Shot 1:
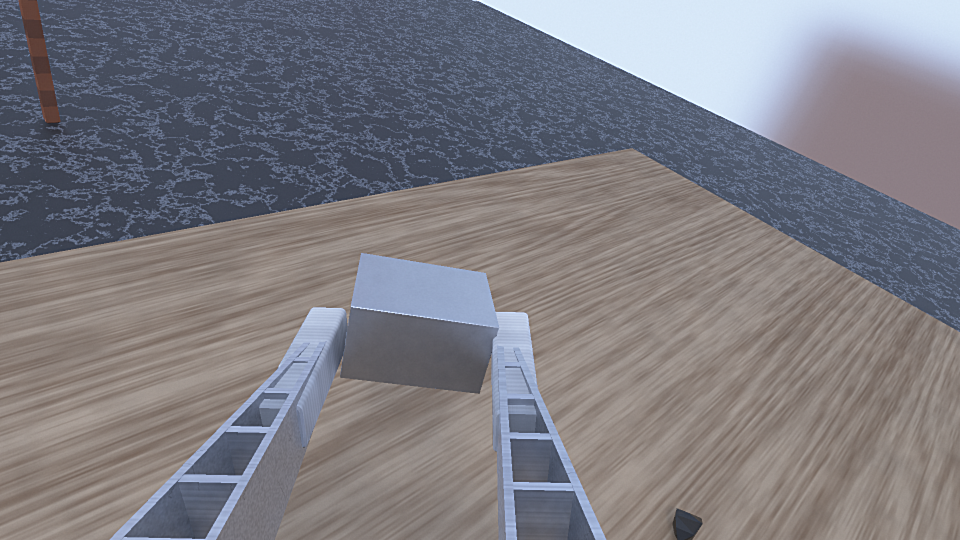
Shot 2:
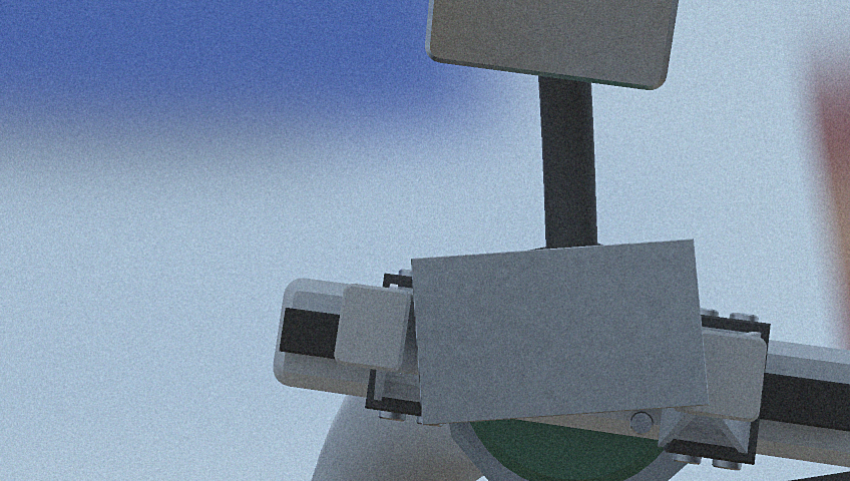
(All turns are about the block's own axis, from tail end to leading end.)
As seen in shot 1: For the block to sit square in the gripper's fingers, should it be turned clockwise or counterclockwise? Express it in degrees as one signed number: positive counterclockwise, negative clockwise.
+12.1
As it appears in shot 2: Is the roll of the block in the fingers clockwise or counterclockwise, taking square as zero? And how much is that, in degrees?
Counterclockwise, 12.1 deg
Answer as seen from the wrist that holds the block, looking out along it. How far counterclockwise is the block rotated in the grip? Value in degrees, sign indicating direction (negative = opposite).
-12.1
